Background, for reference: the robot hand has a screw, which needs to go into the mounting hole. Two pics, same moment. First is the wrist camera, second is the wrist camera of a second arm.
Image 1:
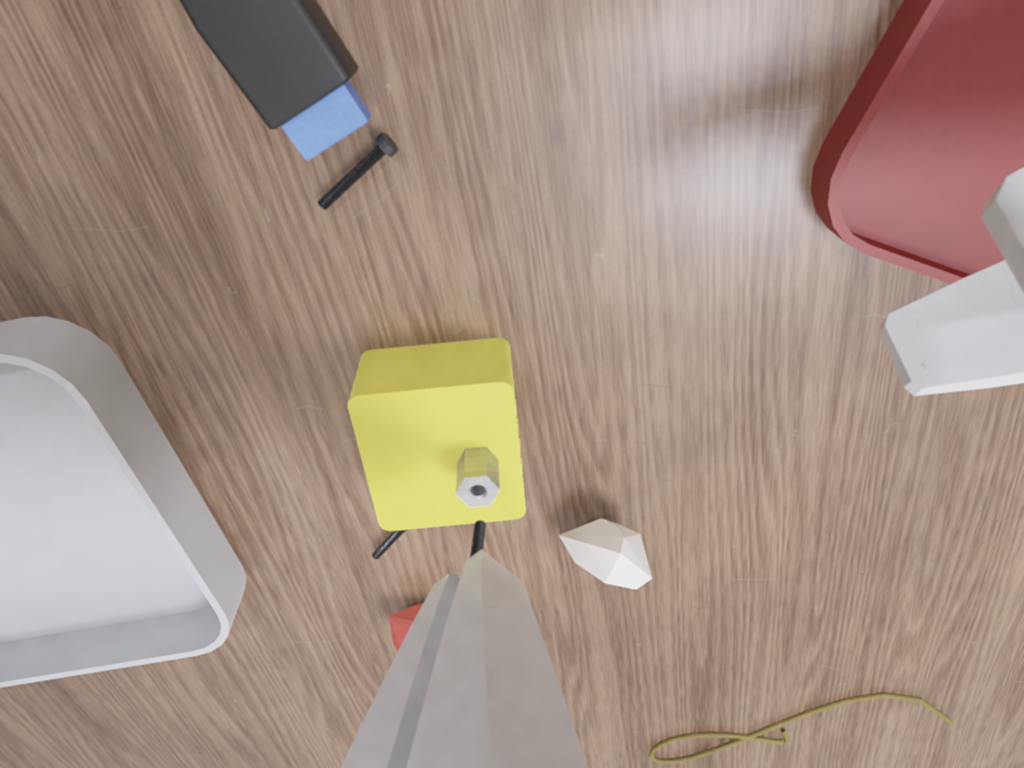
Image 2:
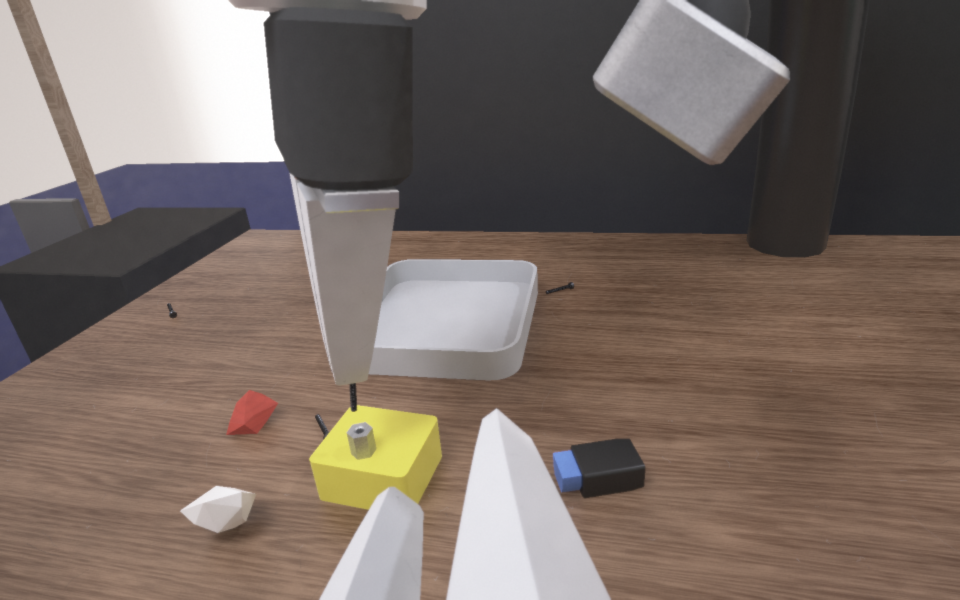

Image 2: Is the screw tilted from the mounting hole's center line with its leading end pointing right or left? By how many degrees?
left, 7°
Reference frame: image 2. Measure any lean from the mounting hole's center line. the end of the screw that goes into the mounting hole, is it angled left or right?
left
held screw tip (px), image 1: (480, 523)
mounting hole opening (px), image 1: (477, 492)
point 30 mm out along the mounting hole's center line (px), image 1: (477, 582)
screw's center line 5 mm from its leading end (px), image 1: (478, 537)
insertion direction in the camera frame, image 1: [-0.04, -0.54, 0.84]
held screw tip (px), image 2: (354, 410)
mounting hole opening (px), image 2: (359, 430)
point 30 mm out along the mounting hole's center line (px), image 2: (348, 374)
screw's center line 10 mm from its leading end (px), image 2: (353, 390)
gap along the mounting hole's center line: 11.4 mm
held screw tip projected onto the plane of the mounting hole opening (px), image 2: (358, 430)
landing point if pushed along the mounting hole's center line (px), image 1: (480, 492)
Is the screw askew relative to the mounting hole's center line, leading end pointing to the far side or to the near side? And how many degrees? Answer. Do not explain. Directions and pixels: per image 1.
far side, 5°
